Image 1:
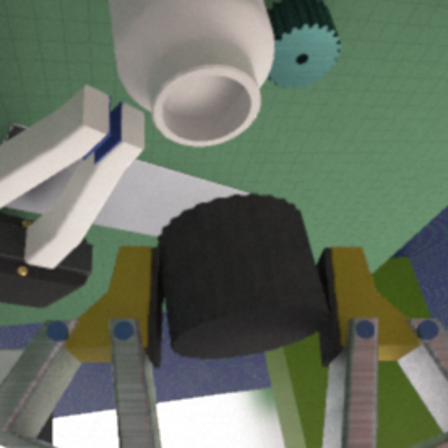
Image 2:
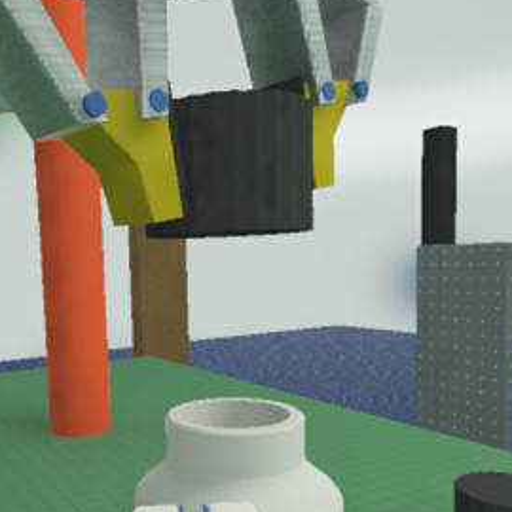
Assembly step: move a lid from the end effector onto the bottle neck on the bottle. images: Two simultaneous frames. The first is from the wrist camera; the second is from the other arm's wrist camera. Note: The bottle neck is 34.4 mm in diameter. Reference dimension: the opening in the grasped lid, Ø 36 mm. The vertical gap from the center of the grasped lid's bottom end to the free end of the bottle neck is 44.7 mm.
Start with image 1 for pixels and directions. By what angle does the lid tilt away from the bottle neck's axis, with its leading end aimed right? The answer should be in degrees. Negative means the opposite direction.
0
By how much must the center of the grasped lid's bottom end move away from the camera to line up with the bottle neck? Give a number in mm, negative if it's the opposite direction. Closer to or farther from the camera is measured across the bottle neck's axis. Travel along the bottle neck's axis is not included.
0
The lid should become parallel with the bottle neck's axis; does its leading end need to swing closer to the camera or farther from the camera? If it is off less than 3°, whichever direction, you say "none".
none
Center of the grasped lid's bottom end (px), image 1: (230, 235)
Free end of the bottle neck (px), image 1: (207, 111)
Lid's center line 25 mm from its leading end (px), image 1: (248, 320)
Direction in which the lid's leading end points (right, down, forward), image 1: [-0.18, -0.90, 0.39]
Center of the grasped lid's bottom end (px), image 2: (227, 234)
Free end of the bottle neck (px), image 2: (233, 412)
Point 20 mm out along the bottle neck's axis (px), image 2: (232, 334)
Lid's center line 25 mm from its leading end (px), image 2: (225, 130)
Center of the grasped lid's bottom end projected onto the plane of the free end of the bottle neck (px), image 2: (231, 413)
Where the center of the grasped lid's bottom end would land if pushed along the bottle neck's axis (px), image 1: (205, 111)
